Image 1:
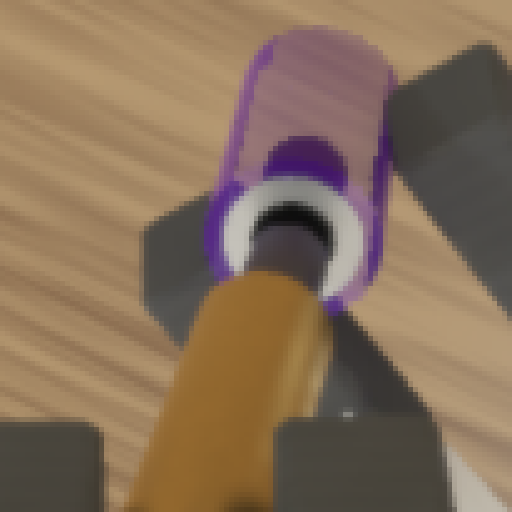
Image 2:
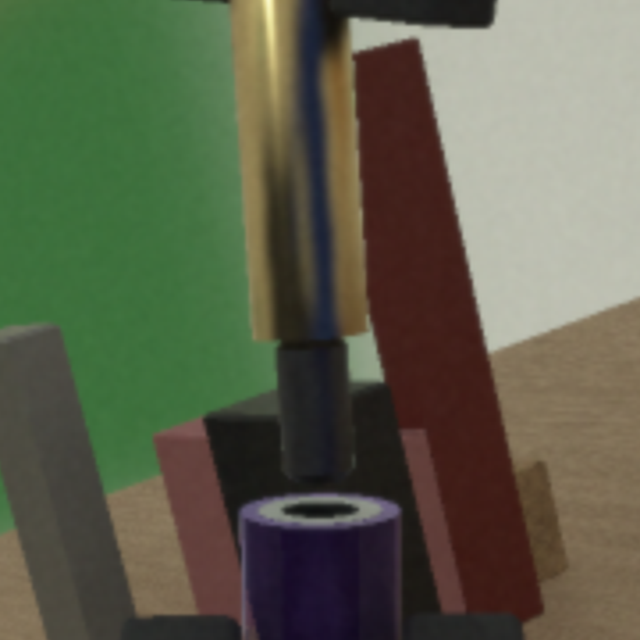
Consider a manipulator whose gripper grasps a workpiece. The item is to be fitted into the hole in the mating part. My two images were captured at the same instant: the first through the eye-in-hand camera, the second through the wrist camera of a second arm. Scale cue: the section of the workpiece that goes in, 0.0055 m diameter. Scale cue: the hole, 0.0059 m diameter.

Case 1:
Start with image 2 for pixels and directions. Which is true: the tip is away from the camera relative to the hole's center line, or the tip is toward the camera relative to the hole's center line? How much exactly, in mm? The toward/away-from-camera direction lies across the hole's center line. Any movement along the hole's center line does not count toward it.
0.0 mm
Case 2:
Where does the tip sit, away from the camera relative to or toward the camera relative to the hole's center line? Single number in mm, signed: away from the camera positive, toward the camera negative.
0.0
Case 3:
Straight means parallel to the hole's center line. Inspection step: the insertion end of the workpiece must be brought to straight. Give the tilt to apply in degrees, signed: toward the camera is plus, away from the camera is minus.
-2°
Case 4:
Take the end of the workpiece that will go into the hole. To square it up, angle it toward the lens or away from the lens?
Away from the lens
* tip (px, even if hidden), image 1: x=290, y=256
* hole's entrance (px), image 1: x=293, y=240
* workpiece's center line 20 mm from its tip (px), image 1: x=241, y=404
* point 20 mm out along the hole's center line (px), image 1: x=264, y=385
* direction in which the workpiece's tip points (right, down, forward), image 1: [0.23, -0.42, 0.88]
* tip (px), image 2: x=319, y=479
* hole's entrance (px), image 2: x=320, y=510
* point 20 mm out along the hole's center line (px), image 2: x=317, y=245
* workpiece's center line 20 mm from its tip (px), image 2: x=302, y=213
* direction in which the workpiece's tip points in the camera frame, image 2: [0.07, 0.98, 0.17]
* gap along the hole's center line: 2.4 mm
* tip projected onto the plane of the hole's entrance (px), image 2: x=320, y=510
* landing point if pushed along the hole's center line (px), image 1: x=293, y=240
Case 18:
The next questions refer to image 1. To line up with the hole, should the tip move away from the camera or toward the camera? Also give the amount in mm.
0.0 mm
